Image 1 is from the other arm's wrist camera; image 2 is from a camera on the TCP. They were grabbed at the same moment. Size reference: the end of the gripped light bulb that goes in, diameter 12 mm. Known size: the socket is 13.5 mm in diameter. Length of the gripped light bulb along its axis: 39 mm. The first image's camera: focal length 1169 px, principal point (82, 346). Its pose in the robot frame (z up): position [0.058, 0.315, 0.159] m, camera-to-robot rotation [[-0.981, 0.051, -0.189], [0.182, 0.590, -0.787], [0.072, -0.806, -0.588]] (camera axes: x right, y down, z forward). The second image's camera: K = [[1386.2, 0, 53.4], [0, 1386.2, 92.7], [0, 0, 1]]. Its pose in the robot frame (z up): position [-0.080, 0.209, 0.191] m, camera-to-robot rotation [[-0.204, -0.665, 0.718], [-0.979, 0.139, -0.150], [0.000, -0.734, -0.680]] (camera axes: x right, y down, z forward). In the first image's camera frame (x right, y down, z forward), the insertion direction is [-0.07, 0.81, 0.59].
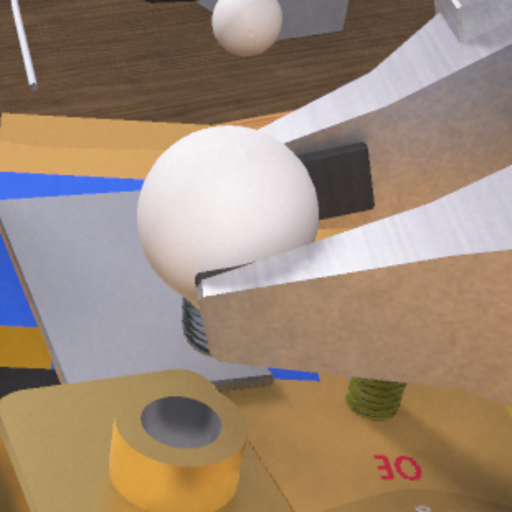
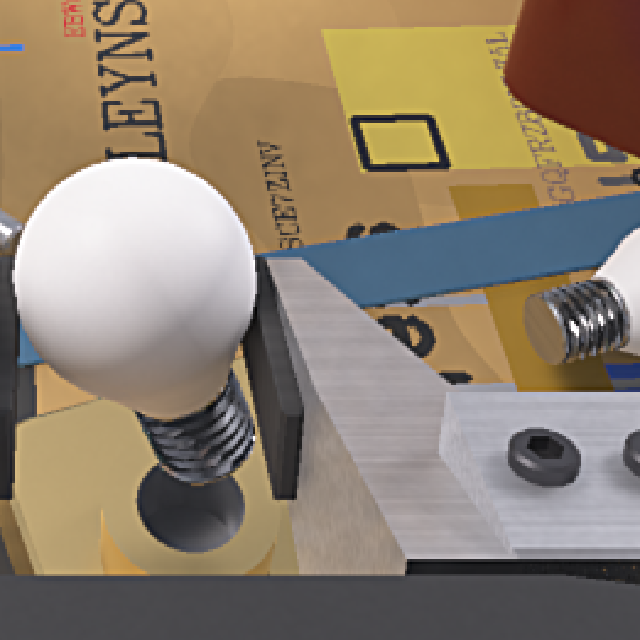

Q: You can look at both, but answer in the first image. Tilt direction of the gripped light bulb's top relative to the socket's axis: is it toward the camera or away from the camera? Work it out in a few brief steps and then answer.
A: If it were straight, the gripped light bulb would be seen about 56° from end-on
It's seen about 35° from end-on
Its top leans 56 - 35 = 21° toward the camera, so its bottom points away from the camera
Final answer: toward
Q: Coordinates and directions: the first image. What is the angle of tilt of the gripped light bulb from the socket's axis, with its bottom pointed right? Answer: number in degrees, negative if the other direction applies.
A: 4
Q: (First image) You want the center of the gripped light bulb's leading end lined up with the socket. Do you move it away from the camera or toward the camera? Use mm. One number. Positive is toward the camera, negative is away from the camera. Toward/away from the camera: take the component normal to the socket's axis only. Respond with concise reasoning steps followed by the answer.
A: The first image: bottom at (219, 329), socket at (181, 421)
The second image: bottom at (207, 443), socket at (190, 502)
Let g be the gap along the axis, d the offset away from the first image's camera, and s the offset to the right in the first image
s ≈ 3.6 mm
In the first image it looks 15.2 mm out along the axis: 0.78 g + 0.63 d - 0.01 s = 15.2
In the second image it looks 1.0 mm across the axis (right is positive): 1.0 d + 0.03 s = 1.0
Solving: g = 18.8 mm, d = 0.9 mm
Final answer: 0.9
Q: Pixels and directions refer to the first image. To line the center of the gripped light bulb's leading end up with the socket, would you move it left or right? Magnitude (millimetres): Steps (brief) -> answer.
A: Bottom at (219, 329), socket at (181, 421)
Gap along the axis ≈ 18.9 mm
Pushed straight in, it lands at (203, 422)
Its miss has a component of 21.9 px right
Scale that way ≈ 6.08 px/mm
Offset = 21.9 / 6.08 = 3.6 mm
Final answer: left, 3.6 mm
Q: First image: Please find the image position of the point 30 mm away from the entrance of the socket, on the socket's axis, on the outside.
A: (205, 268)
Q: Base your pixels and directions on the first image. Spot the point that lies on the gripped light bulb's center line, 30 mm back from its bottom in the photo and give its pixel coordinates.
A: (228, 201)
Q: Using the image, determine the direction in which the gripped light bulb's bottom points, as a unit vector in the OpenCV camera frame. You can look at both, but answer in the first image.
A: [0.06, 0.56, 0.83]
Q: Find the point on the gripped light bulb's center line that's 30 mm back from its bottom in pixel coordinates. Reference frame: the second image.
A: (124, 257)
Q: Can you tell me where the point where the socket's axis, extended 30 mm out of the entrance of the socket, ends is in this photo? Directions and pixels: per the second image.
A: (209, 356)
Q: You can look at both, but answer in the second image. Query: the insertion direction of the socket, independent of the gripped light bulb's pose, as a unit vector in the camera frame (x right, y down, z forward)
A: [0.00, 0.73, 0.68]
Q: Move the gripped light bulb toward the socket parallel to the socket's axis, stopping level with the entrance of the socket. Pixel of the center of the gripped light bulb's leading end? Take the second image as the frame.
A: (195, 530)
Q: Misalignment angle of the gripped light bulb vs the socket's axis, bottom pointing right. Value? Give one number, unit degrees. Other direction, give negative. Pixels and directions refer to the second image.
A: 21
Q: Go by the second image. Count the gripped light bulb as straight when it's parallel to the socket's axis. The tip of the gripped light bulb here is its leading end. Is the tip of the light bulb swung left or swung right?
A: It's swung right.
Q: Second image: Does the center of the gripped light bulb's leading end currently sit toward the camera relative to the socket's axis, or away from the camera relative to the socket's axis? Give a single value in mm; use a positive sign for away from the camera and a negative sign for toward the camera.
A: -3.6
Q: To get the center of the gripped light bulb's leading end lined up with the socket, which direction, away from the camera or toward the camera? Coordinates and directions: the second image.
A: away
